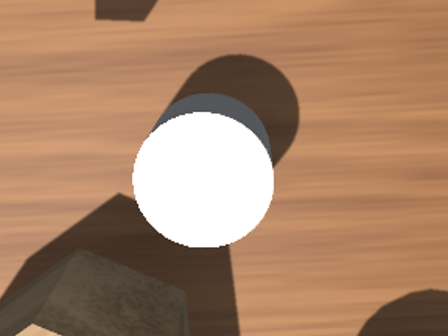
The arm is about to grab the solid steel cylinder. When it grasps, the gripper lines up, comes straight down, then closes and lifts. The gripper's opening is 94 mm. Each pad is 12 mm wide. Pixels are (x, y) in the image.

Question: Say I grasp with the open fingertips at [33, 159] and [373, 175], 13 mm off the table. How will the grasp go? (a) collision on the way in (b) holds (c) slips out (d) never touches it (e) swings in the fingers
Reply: b
